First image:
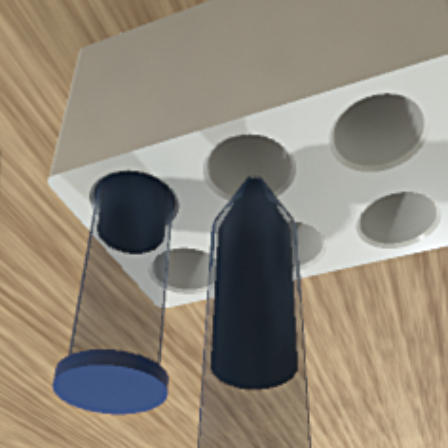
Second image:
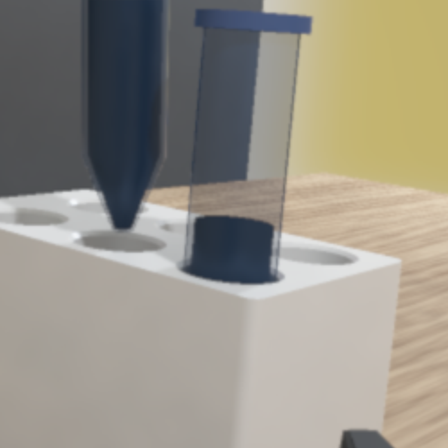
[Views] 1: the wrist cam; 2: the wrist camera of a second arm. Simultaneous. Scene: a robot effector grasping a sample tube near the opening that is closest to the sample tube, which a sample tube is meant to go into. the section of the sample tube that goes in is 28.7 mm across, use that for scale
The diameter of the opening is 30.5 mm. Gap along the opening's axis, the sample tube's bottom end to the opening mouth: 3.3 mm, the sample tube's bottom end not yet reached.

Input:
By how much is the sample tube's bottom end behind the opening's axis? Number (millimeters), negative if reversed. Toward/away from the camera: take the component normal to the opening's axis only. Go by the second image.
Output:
2.8
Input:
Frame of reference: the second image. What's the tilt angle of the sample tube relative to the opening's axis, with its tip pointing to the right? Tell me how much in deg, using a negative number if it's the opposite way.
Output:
4
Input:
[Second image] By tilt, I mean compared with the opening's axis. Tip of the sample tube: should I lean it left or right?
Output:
Left.
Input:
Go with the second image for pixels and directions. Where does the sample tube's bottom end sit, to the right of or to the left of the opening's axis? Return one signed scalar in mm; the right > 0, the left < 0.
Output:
1.6
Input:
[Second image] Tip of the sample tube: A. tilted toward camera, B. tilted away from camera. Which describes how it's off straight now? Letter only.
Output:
B
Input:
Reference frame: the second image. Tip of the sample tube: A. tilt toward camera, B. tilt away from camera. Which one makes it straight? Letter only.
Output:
A
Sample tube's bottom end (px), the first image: [254, 183]
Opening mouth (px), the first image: [249, 171]
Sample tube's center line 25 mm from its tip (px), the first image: [254, 232]
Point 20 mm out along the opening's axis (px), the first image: [250, 212]
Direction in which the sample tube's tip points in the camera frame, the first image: [0.00, -0.79, 0.62]
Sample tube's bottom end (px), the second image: [122, 230]
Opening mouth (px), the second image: [117, 240]
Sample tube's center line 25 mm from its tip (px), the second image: [123, 158]
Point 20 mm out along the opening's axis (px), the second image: [121, 182]
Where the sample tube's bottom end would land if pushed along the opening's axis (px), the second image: [122, 239]
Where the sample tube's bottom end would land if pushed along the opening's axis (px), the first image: [254, 176]
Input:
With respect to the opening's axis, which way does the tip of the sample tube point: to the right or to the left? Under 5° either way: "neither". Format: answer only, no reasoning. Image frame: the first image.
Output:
neither
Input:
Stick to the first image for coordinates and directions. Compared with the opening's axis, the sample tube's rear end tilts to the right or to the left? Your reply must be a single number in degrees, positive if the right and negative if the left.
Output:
-1
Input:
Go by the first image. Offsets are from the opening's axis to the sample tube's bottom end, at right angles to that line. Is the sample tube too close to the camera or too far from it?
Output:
Too far
